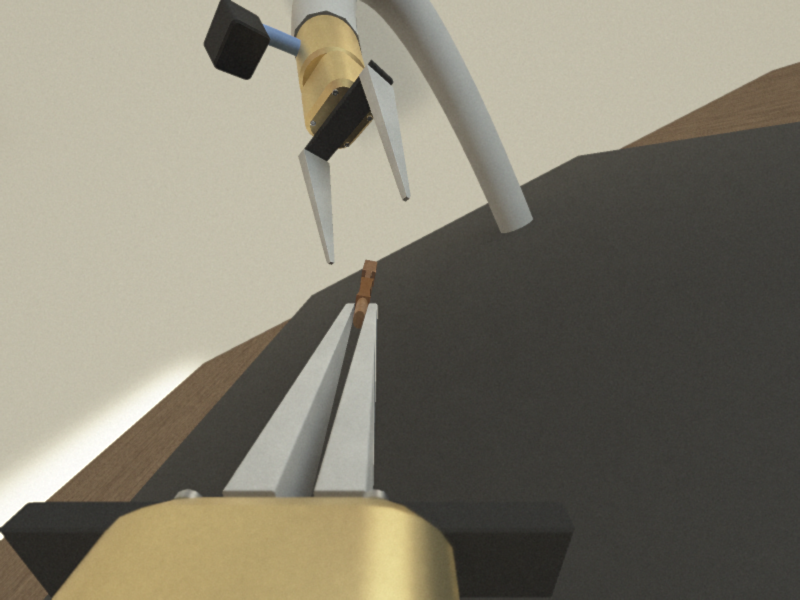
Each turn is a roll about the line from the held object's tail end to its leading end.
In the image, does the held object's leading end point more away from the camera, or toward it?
away

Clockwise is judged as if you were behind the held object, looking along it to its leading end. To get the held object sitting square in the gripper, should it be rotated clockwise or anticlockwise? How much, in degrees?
11° anticlockwise
